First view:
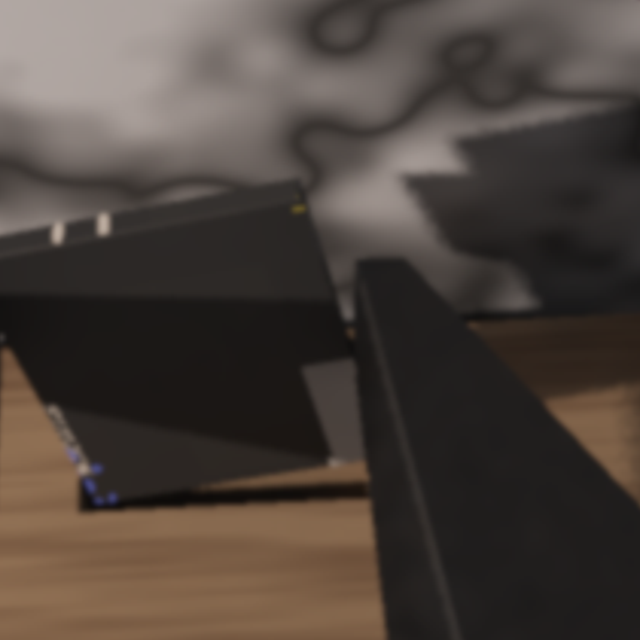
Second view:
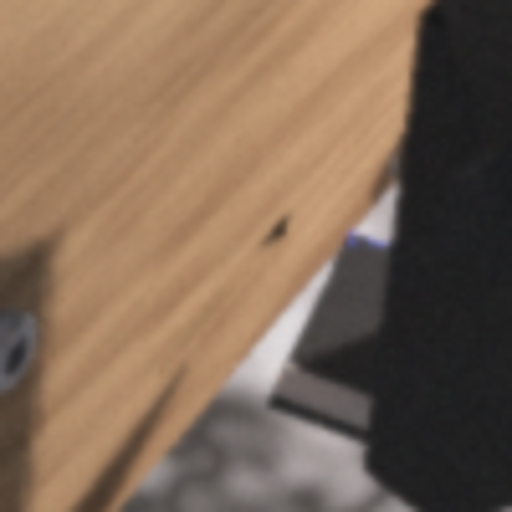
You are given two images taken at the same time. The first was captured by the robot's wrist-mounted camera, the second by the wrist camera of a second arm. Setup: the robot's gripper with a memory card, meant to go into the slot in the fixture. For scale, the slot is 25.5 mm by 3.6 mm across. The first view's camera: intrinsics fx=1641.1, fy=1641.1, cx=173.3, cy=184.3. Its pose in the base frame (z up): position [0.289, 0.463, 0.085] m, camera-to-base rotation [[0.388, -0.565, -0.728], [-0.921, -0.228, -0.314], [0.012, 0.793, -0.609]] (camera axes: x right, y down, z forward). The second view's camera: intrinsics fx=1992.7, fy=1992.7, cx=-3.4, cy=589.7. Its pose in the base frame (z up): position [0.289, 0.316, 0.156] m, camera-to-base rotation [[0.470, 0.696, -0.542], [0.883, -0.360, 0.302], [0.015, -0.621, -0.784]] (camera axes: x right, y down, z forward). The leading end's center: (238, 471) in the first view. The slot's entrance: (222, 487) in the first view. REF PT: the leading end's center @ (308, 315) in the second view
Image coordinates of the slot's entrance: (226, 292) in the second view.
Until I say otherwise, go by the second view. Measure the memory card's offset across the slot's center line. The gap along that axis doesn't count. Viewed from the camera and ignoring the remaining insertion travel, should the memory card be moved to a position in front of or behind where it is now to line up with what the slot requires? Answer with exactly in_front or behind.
behind
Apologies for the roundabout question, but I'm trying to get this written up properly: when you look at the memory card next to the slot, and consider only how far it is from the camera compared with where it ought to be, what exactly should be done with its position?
Move it farther from the camera
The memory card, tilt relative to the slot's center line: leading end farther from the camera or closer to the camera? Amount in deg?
closer, 11 degrees
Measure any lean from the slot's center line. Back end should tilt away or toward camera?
toward
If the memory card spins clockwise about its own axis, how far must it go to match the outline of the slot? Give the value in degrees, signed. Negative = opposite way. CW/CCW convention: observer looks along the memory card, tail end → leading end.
1
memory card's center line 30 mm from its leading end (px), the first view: (135, 238)
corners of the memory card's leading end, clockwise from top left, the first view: (98, 482), (382, 437), (385, 459), (97, 504)
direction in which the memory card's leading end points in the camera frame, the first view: [0.26, 0.66, 0.71]
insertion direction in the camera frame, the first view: [0.09, 0.61, 0.79]
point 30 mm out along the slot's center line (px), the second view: (499, 417)
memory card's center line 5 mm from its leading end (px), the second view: (357, 334)
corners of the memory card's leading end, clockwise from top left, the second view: (349, 230), (344, 245), (265, 406), (270, 392)
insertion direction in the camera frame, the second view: [-0.83, -0.45, 0.34]
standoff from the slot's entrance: 10 mm
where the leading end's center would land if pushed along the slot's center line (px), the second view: (220, 275)
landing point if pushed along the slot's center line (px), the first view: (244, 524)
